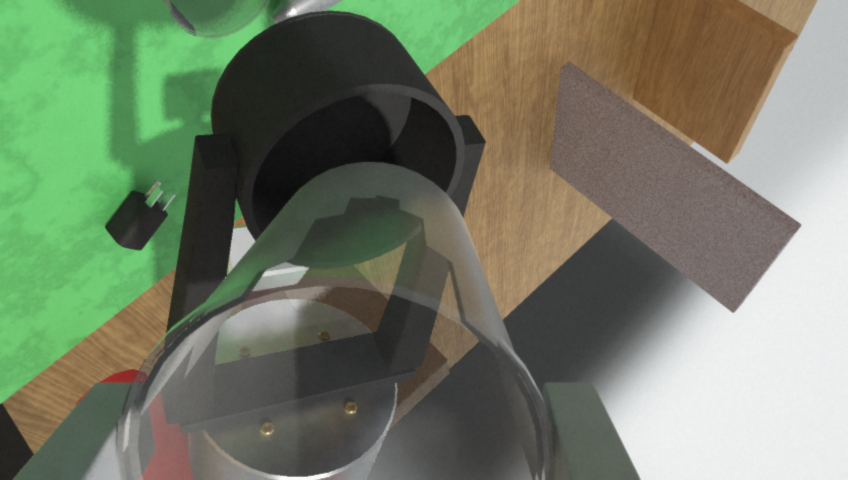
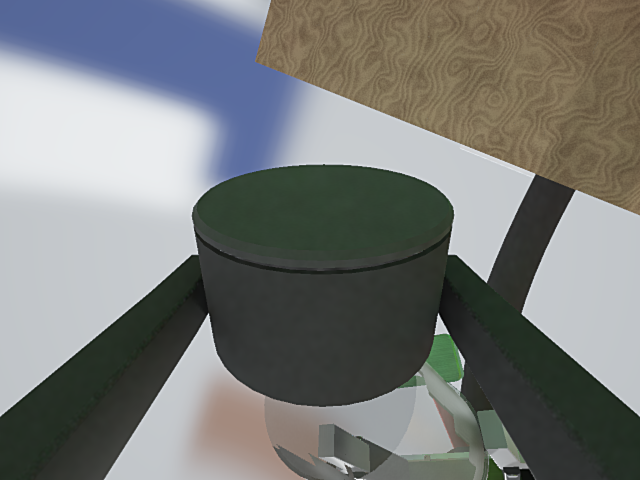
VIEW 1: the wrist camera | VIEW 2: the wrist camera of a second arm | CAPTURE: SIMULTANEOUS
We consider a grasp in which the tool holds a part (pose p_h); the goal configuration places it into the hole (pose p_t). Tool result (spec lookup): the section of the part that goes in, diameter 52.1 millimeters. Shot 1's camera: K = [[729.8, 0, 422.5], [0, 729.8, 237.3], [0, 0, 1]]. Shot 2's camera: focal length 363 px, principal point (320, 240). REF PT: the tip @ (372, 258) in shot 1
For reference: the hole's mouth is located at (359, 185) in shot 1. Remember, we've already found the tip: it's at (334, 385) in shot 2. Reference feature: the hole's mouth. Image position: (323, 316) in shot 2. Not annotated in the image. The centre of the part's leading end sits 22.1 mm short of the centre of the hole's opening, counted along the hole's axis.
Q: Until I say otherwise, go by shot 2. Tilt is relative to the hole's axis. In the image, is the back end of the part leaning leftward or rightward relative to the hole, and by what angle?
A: Rightward, 26°
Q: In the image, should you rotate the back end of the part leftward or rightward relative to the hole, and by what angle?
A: Leftward, 26°
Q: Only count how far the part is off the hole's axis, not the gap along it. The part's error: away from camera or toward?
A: Toward the camera.
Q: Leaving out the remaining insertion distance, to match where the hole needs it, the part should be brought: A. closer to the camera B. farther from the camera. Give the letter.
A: B
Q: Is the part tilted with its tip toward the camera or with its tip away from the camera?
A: It's tilted 23° with its tip toward the camera.
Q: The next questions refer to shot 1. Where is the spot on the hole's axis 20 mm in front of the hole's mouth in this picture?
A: (385, 233)
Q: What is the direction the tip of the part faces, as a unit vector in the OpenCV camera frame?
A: [0.00, -0.37, 0.93]
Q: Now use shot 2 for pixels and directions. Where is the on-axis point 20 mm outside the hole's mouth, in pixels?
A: (323, 365)
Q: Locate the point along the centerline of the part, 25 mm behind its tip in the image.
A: (363, 407)
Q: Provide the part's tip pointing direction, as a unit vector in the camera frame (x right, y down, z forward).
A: [-0.45, -0.59, -0.67]
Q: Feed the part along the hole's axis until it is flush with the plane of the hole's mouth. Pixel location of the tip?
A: (334, 329)
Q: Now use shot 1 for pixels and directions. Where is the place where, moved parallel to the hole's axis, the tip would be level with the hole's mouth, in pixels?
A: (344, 203)
